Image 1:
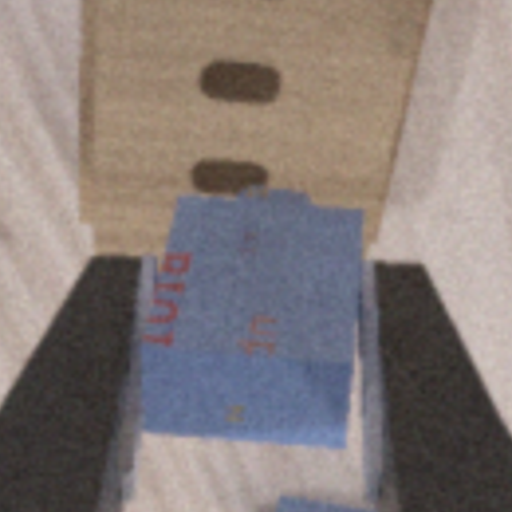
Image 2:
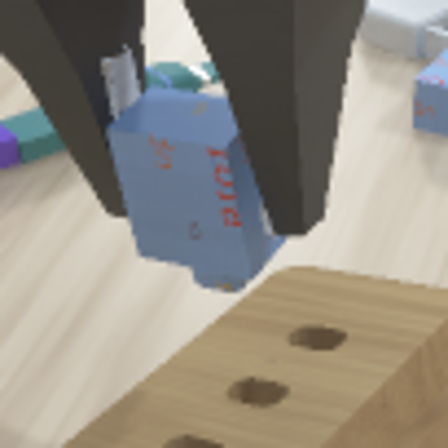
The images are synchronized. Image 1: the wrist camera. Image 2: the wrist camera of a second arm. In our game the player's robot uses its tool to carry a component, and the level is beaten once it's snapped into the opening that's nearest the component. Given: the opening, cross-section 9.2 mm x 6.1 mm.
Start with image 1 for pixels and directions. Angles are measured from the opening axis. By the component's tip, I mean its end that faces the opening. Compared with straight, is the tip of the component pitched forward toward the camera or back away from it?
The tip is pitched back away from the camera.
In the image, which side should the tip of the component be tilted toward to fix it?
Left
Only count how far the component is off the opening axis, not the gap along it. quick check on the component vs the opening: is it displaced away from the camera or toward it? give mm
away from the camera, 2.9 mm
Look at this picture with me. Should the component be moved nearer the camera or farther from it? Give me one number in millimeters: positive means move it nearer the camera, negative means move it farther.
+2.9 mm
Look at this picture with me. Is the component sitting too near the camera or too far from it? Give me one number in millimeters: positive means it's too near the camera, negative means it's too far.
-2.9 mm
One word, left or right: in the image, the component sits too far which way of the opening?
right
